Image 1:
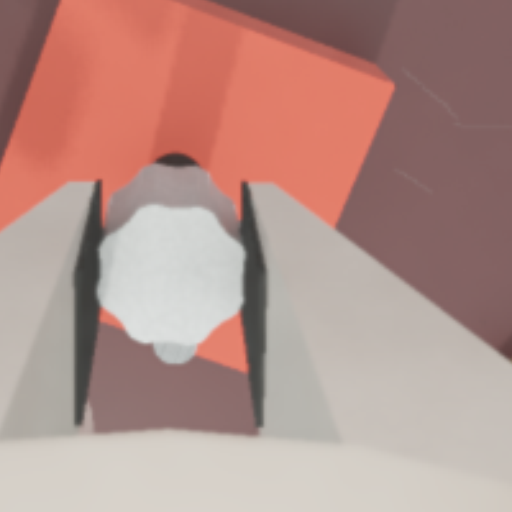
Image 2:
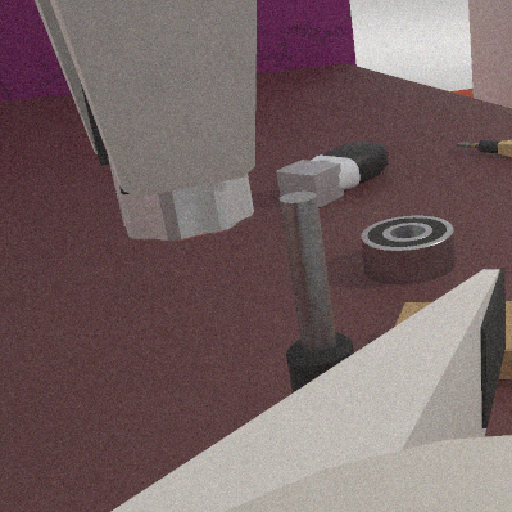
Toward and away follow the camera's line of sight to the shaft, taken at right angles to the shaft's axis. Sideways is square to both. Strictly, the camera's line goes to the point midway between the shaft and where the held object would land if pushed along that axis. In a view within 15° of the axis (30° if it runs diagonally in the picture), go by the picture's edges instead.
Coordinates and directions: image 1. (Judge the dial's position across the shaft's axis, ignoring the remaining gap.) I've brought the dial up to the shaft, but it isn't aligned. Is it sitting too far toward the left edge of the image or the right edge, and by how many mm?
The left edge, 0.7 mm

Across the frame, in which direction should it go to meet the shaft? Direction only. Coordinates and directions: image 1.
right

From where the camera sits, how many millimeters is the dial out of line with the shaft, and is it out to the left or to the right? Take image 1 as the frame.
0.7 mm, to the left

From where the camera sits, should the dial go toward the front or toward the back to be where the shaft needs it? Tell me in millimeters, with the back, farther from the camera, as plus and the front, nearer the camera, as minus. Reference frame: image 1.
+16.3 mm

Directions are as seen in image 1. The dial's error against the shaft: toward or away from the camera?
Toward

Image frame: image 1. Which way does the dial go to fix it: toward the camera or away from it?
Away from the camera, 16.3 mm.
